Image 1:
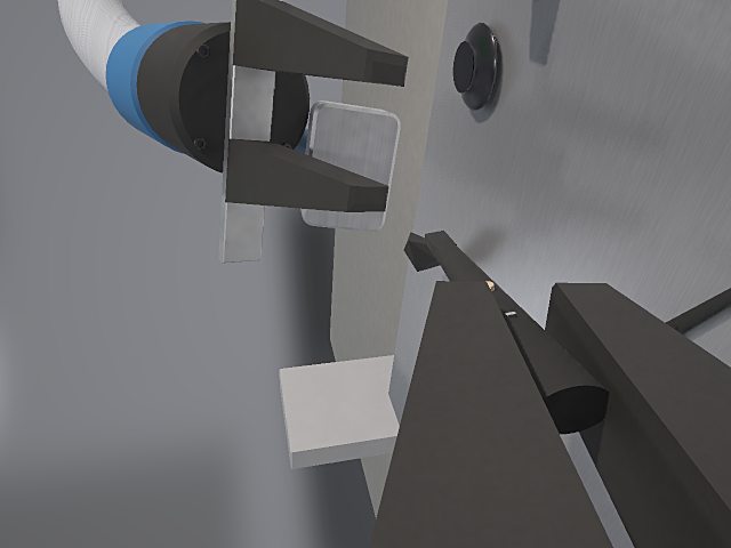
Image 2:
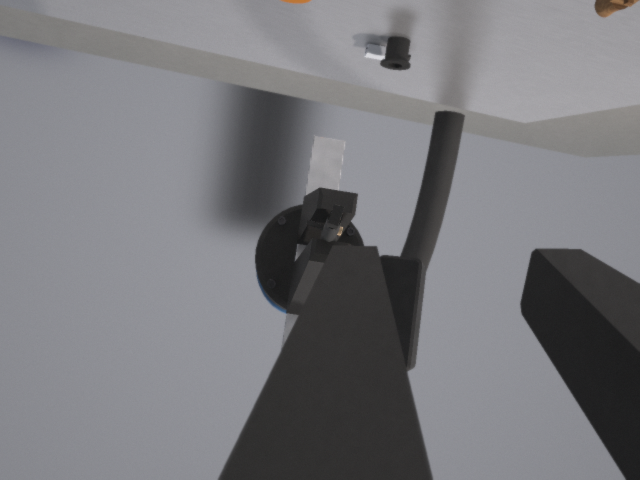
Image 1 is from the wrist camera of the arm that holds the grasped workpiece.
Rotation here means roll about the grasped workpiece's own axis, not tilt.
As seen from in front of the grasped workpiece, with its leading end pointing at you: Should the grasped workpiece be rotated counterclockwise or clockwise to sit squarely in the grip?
counterclockwise
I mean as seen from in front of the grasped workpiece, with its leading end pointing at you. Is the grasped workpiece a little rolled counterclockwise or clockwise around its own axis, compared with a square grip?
clockwise
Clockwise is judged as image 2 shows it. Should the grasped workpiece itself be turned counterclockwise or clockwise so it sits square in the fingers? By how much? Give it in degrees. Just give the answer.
10° counterclockwise
